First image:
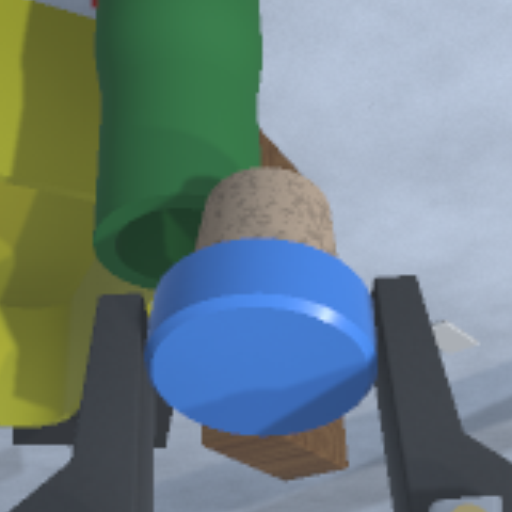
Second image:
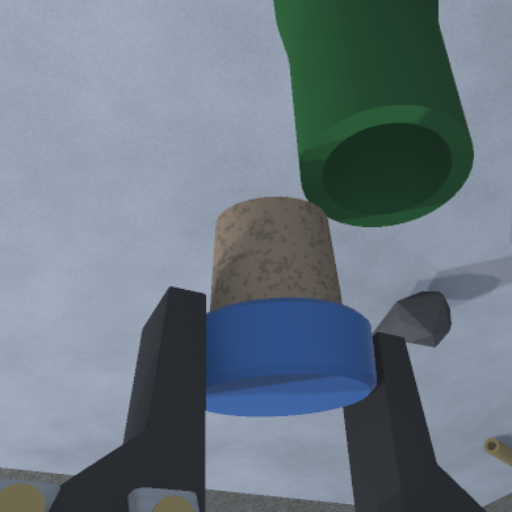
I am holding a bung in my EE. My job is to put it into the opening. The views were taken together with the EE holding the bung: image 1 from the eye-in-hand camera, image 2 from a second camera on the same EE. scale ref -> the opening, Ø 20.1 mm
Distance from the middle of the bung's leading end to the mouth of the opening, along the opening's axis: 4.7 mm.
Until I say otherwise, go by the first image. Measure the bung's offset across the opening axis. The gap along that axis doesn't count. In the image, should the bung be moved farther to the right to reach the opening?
No
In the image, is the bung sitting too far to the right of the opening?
Yes
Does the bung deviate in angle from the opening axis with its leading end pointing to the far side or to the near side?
far side
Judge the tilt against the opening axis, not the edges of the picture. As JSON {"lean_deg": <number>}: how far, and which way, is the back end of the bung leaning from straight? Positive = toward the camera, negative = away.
{"lean_deg": 10}
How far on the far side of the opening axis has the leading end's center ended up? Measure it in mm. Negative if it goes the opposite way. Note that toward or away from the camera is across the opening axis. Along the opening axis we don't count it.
-13.8
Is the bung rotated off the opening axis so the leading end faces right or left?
right
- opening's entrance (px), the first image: (181, 247)
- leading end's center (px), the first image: (267, 216)
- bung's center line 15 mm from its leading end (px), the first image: (264, 297)
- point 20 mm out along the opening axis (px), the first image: (182, 363)
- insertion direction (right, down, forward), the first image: [-0.07, -0.85, 0.52]
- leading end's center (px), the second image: (272, 224)
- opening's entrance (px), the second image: (386, 172)
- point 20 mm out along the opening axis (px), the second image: (406, 279)
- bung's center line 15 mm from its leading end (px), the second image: (276, 315)
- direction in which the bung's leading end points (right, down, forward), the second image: [-0.06, -0.94, 0.34]
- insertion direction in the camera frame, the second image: [-0.07, -0.85, 0.52]
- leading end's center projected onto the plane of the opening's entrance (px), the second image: (270, 201)
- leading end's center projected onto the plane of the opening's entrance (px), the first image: (265, 189)
